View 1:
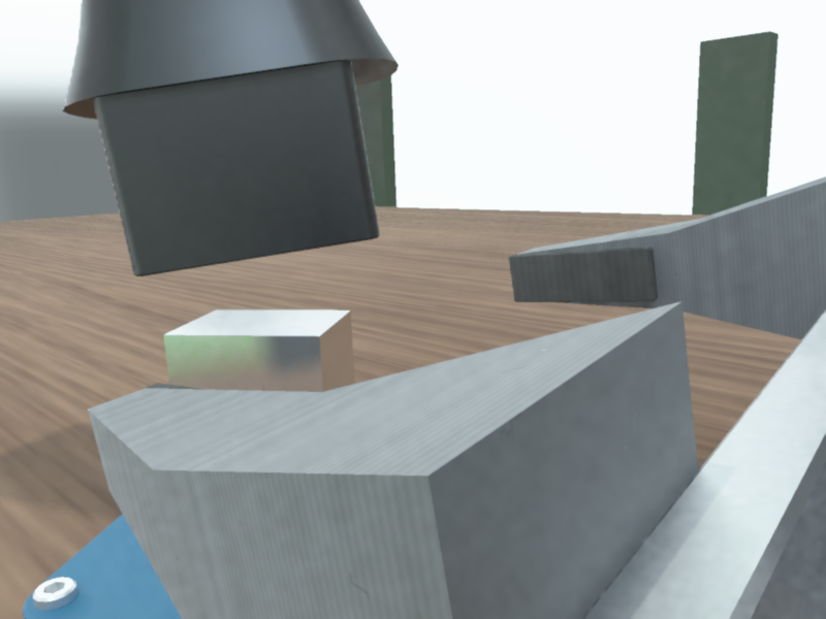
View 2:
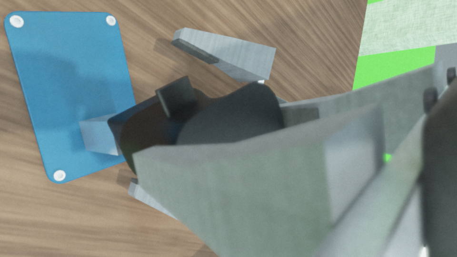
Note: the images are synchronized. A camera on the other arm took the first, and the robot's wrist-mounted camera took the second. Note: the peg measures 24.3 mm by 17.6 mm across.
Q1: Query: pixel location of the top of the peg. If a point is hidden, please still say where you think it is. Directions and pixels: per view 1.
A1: (262, 321)
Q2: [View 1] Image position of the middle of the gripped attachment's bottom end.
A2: (269, 248)
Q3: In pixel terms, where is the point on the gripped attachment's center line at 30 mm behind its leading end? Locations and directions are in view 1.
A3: (231, 49)
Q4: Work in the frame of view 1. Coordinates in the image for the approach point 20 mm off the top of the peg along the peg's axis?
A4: (252, 194)
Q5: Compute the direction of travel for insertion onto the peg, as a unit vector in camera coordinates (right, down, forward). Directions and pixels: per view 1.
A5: [0.04, 0.98, 0.21]
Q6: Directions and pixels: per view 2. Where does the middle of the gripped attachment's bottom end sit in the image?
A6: (149, 129)
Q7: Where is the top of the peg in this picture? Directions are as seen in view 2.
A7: (135, 132)
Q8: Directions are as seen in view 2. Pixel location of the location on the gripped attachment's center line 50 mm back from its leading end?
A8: (208, 136)
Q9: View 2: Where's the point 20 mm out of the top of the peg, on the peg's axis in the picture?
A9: (157, 133)
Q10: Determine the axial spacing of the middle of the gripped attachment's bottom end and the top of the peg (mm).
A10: 12 mm
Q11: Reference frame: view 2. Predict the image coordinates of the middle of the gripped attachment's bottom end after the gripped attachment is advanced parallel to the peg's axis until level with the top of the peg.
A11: (137, 128)
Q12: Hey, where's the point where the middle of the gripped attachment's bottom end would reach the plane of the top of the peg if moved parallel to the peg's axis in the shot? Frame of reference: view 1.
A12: (275, 319)
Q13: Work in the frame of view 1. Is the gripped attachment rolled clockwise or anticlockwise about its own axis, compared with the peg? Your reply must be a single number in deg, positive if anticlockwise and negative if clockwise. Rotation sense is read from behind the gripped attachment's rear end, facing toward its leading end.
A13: +14
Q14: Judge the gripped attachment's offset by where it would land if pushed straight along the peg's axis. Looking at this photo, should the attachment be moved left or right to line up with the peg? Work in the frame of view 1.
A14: It should be moved left.
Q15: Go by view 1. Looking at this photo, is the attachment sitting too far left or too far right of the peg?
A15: It's sitting too far right.
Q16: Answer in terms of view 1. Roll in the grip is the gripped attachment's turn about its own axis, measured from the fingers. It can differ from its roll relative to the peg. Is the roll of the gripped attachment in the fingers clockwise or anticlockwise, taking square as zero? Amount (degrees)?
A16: anticlockwise, 14 degrees
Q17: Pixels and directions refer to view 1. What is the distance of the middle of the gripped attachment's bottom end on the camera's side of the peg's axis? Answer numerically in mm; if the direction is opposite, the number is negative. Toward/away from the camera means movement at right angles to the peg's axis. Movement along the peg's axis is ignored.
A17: -1
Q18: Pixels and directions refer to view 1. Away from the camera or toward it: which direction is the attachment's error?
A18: Away from the camera.
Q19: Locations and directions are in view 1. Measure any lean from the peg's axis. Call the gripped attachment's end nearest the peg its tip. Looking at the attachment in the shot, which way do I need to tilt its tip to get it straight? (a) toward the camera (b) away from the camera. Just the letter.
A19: b
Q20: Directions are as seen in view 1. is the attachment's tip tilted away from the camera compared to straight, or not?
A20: no
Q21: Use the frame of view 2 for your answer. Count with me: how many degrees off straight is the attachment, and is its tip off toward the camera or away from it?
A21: 6 degrees, away from the camera.
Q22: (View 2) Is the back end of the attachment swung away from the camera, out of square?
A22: No
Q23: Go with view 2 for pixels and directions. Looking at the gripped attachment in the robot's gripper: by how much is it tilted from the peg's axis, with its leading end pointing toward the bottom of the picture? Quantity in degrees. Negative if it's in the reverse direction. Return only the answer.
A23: -2
